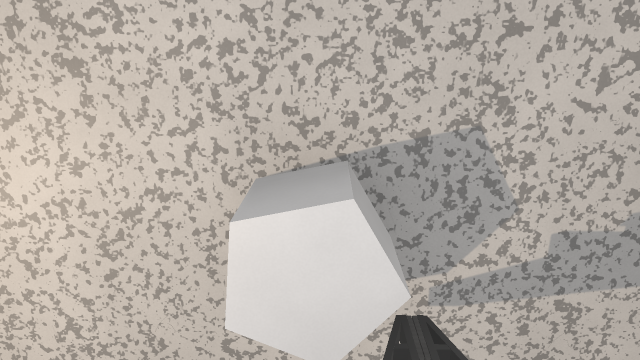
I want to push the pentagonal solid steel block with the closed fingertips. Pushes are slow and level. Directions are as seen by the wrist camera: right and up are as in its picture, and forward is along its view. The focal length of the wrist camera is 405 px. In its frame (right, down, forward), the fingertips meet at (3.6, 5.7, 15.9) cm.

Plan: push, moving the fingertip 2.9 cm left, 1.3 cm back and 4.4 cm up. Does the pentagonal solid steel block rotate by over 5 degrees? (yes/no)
yes

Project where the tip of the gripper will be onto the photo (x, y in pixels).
(339, 217)

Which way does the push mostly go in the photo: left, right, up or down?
up

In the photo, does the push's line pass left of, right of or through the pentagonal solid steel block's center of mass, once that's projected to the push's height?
Right of it

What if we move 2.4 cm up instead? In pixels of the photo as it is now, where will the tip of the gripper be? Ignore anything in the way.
(410, 263)

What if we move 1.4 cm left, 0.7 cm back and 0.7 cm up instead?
(376, 312)
